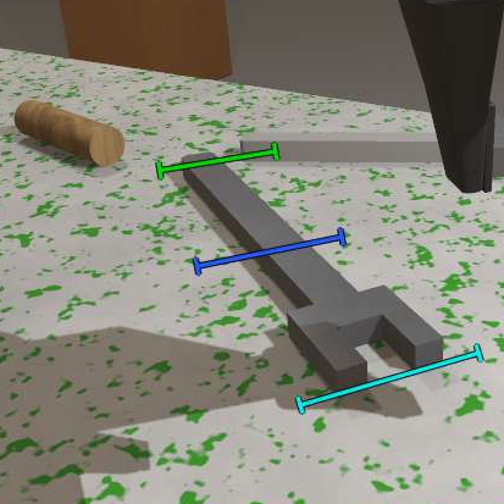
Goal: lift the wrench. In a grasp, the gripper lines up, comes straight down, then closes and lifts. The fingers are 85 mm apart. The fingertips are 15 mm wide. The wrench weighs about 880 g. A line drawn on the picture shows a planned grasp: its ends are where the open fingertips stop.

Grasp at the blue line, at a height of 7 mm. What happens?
It's held firmly, and lifts cleanly.
